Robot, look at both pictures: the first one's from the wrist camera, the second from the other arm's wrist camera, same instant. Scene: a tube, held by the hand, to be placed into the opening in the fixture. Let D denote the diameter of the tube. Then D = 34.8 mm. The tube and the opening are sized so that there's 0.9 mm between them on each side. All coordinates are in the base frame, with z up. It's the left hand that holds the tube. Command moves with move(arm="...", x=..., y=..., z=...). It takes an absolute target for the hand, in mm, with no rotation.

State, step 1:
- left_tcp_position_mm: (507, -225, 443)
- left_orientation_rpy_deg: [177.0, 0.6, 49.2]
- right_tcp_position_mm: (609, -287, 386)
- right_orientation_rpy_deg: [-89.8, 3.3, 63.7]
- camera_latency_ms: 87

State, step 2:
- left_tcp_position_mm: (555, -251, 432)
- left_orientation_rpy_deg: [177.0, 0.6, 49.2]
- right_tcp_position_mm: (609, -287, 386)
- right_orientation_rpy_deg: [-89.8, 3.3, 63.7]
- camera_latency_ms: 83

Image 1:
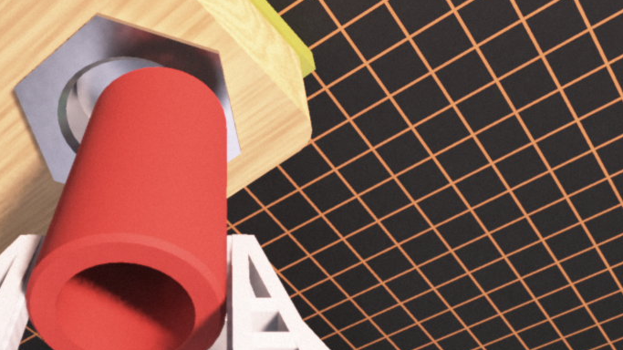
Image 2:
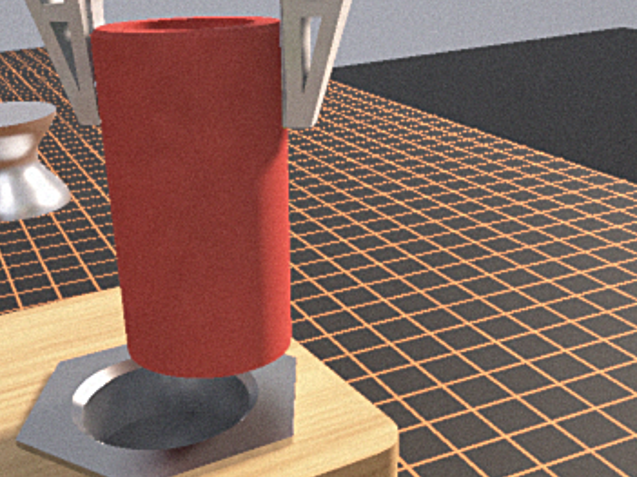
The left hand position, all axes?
(555, -251, 432)

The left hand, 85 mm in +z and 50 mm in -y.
move(arm="left", x=555, y=-301, z=517)

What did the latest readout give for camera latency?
83 ms

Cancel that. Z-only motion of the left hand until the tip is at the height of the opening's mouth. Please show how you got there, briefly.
Now at (555, -251, 432)
Move by (0, 0, -11)
x: 555 + 0 = 555
y: -251 + 0 = -251
z: 432 - 11 = 421
Answer: move(arm="left", x=555, y=-251, z=421)
